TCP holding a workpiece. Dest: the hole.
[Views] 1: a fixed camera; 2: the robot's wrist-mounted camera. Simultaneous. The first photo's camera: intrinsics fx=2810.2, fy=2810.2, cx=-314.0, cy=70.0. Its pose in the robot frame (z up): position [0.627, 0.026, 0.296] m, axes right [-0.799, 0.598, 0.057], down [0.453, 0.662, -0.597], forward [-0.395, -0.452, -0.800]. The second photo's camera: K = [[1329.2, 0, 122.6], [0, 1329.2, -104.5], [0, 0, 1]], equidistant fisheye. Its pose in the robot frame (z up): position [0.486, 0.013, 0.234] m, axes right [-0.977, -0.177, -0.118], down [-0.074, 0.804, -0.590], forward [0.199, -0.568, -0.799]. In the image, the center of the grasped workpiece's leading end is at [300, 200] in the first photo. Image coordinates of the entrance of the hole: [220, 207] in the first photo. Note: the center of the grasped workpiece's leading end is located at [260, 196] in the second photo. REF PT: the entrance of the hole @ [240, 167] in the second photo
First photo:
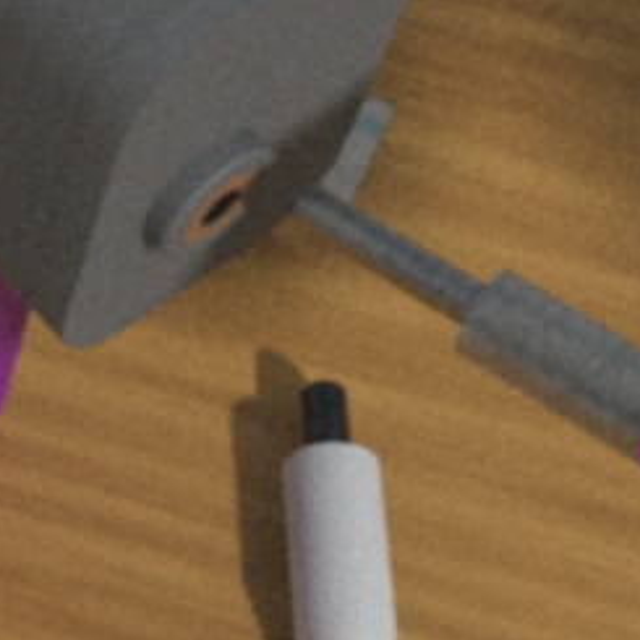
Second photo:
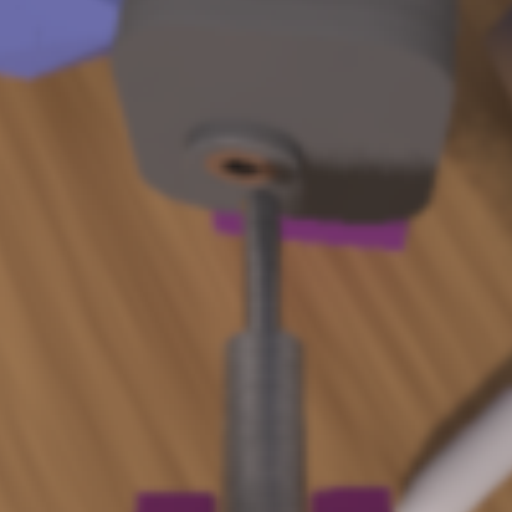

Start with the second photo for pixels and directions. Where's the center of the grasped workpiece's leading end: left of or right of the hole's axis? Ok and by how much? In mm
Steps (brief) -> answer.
Leading end at [260, 196], hole at [240, 167]
Gap along the axis ≈ 5.2 mm
Pushed straight in, it lands at [266, 152]
Its miss has a component of 23.7 px right
Scale that way ≈ 9.15 px/mm
Offset = 23.7 / 9.15 = 2.6 mm
=> right, 2.6 mm
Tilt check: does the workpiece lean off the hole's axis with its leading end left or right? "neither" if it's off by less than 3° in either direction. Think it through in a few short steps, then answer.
Leading end at [260, 196]
30 mm back along its center line: [264, 459]
If it were straight, that would be at [218, 472]
The difference has a component of 41.8 px right
At about 10.48 px/mm, that's 41.8 / 10.48 = 4.0 mm
Its tail end leans asin(4.0 / 30) = 8° that way, so its leading end points left
=> left
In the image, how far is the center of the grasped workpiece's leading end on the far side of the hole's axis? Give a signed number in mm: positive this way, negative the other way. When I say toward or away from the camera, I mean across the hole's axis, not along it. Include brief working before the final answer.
The second photo: leading end at [260, 196], hole at [240, 167]
The first photo: leading end at [300, 200], hole at [220, 207]
Let g be the gap along the axis, d the offset away from the second photo's camera, and s the offset to the right in the second photo
s ≈ 2.6 mm
In the second photo it looks 2.7 mm out along the axis: 0.91 g + 0.41 d = 2.7
In the first photo it looks 5.1 mm across the axis (right is positive): -0.62 d + 0.79 s = 5.1
Solving: g = 5.2 mm, d = -4.9 mm
=> -4.9
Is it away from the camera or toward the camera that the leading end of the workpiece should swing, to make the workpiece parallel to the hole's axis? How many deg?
toward, 11°
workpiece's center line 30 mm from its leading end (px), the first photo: [614, 391]
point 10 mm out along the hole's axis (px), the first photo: [301, 288]
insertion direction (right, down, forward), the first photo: [-0.60, -0.66, 0.45]
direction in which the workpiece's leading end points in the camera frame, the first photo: [-0.71, -0.47, 0.52]
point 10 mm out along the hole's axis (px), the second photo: [227, 250]
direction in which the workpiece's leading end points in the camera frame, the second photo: [0.05, -0.69, 0.72]
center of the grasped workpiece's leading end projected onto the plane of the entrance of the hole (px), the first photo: [257, 159]
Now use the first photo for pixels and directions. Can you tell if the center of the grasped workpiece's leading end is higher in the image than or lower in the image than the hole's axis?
higher
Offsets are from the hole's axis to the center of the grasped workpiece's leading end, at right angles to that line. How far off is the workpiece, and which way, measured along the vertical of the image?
5.1 mm toward the top
